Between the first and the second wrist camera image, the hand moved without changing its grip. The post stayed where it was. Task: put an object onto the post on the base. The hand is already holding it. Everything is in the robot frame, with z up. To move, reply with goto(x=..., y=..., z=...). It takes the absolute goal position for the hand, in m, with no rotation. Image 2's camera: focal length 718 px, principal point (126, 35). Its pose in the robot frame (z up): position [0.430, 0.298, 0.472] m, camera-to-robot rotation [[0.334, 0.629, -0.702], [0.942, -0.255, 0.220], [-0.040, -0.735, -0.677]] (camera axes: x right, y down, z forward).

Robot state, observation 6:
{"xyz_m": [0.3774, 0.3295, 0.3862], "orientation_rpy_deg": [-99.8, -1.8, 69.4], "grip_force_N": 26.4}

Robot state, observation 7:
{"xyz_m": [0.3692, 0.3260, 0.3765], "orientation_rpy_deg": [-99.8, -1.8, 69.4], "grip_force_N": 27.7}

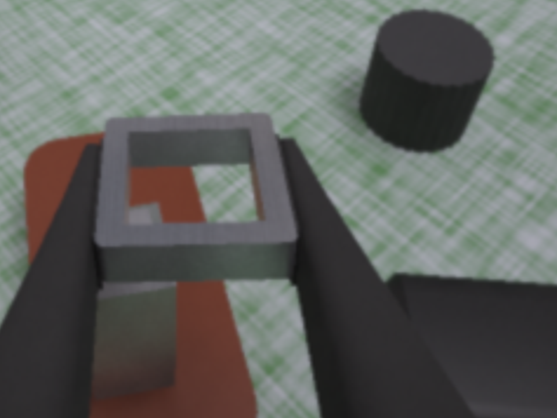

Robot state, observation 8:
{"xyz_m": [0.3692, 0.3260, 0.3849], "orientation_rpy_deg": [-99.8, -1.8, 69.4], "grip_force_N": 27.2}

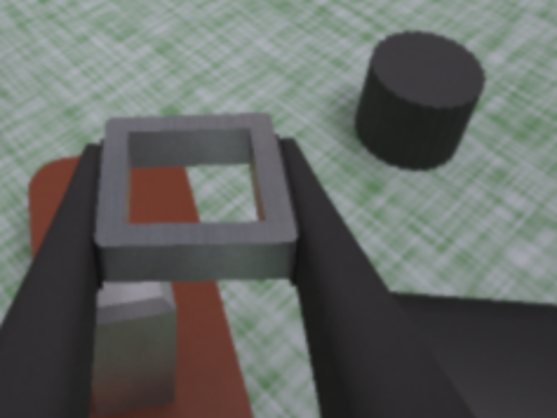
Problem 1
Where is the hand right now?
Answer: [0.3692, 0.3260, 0.3849]

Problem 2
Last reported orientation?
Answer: [-99.8, -1.8, 69.4]

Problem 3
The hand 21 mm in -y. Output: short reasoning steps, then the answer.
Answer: Now at [0.3692, 0.3260, 0.3849]
Move by [0.0000, -0.0210, 0.0000]
x: 0.3692 + 0.0000 = 0.3692
y: 0.3260 - 0.0210 = 0.3050
z: 0.3849 + 0.0000 = 0.3849
Final answer: goto(x=0.3692, y=0.3050, z=0.3849)
